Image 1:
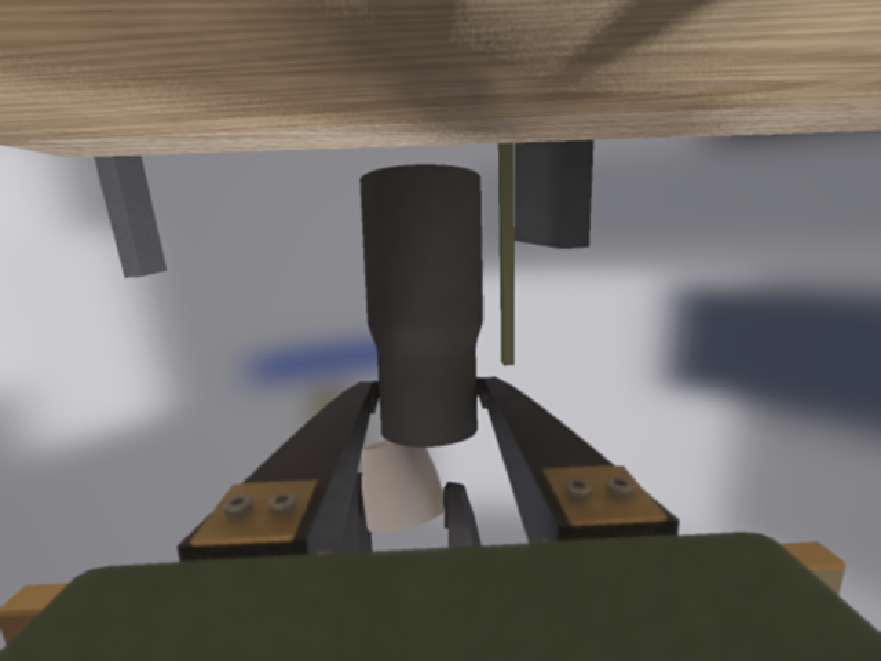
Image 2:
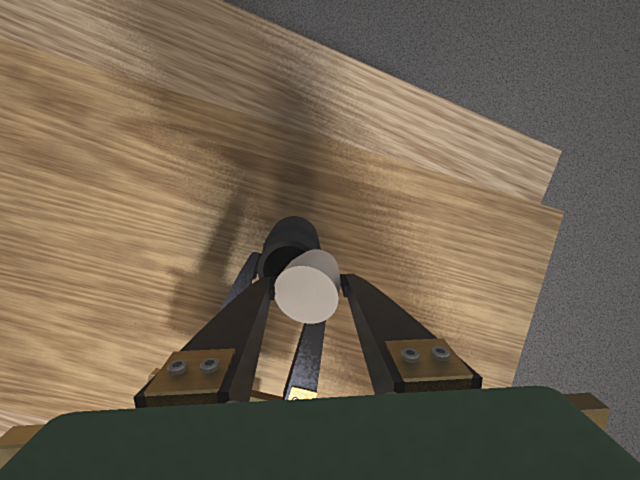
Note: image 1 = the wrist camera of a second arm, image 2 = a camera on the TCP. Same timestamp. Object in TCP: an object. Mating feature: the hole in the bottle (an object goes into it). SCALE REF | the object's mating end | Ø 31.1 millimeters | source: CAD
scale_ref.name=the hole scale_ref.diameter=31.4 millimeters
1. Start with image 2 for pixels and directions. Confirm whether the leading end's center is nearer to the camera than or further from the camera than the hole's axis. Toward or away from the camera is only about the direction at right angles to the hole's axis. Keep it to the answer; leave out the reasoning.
Nearer
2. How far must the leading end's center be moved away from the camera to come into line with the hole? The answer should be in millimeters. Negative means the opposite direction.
4
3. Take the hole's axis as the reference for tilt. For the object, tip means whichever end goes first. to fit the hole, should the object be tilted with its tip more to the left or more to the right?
left
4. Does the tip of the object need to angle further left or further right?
Further left
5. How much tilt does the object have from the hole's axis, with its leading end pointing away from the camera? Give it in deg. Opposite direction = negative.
-11
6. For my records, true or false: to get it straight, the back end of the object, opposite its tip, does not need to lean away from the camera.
True
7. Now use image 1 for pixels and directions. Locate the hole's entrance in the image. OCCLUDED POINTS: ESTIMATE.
(429, 428)
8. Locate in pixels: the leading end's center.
(392, 441)
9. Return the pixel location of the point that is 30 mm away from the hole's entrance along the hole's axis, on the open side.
(432, 500)
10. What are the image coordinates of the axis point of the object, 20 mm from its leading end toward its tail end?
(402, 490)
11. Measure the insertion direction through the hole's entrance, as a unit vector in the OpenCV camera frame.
[-0.03, -0.99, -0.12]
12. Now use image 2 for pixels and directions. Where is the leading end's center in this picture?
(318, 268)
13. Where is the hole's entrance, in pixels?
(288, 270)
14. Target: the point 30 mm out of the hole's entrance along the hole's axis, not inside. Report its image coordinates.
(285, 288)
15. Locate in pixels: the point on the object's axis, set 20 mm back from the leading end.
(310, 285)
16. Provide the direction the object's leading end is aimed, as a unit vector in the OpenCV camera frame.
[0.20, -0.37, 0.91]
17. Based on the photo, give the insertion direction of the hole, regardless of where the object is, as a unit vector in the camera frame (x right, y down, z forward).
[-0.05, -0.20, 0.98]
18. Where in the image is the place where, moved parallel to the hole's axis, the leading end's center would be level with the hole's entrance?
(317, 264)
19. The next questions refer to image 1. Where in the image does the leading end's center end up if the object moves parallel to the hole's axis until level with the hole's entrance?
(391, 422)
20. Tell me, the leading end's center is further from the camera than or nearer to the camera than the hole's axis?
Further
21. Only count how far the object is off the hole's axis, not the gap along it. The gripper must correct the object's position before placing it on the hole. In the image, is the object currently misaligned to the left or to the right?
To the left
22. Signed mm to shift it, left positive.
-15 mm
